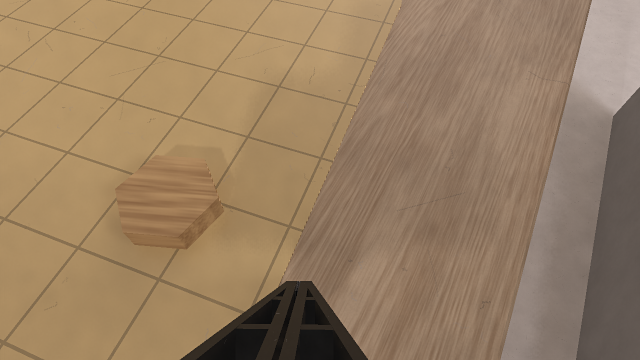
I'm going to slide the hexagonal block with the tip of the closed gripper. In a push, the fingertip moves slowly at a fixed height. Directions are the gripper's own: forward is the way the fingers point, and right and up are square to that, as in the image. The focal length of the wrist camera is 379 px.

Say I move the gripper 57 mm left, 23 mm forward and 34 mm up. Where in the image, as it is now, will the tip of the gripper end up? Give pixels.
(185, 213)

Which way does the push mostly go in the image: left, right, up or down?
left

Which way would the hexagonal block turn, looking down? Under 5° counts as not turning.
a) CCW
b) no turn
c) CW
b

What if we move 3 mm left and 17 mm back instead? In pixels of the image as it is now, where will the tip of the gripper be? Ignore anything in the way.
(288, 314)

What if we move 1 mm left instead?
(296, 300)
